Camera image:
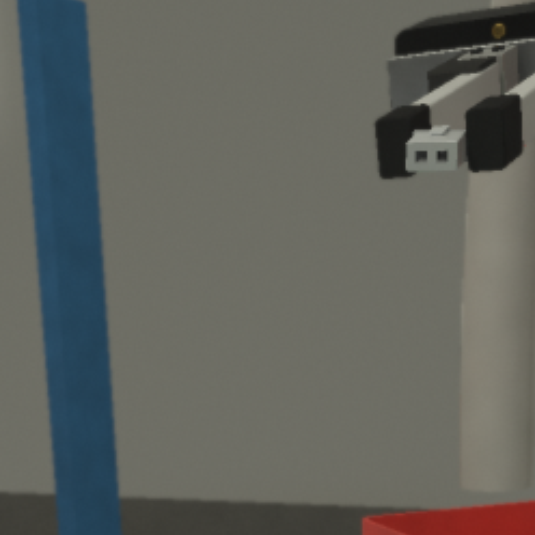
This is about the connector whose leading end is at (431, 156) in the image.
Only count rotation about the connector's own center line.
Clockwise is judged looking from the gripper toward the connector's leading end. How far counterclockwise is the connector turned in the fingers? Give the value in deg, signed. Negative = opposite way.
5.2
